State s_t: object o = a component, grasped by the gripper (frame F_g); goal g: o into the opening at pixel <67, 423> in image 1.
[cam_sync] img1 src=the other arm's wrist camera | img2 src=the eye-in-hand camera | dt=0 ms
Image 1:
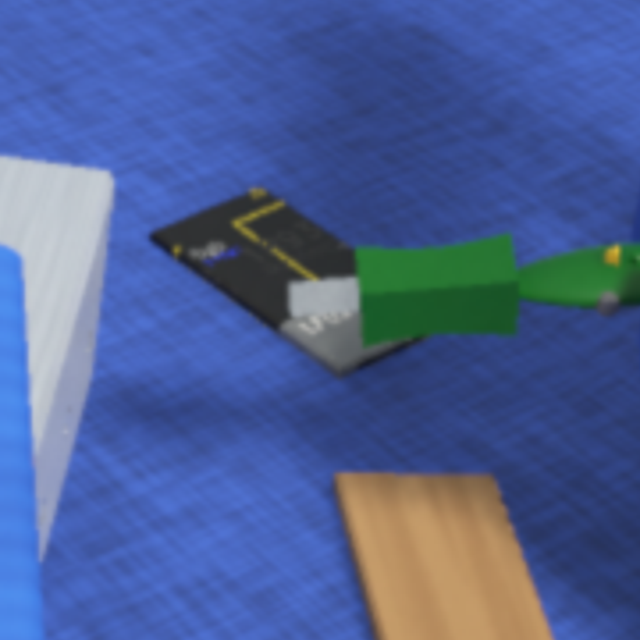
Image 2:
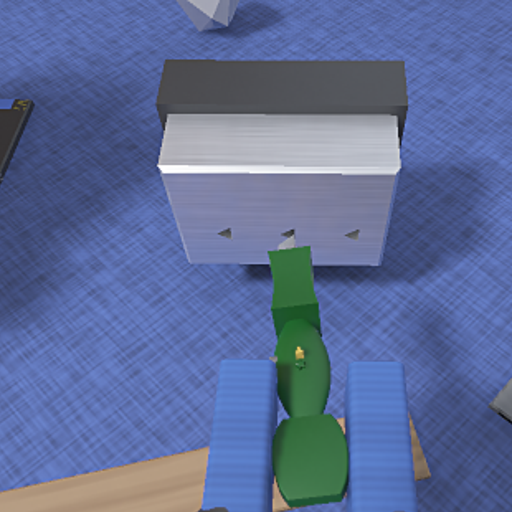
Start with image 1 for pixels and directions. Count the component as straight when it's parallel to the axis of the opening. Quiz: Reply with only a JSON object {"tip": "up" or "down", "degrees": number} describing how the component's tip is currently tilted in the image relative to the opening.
{"tip": "down", "degrees": 14}
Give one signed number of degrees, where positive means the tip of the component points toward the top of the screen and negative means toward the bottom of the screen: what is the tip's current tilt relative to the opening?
-14
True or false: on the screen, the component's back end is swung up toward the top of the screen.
True
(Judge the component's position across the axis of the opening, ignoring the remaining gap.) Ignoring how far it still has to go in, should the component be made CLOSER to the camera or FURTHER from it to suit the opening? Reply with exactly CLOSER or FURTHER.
FURTHER
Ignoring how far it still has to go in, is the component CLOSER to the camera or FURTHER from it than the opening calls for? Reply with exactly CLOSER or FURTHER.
CLOSER
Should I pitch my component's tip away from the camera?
No.
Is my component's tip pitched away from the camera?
Yes.
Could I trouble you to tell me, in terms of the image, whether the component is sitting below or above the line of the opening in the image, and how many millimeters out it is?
Above, 18 mm
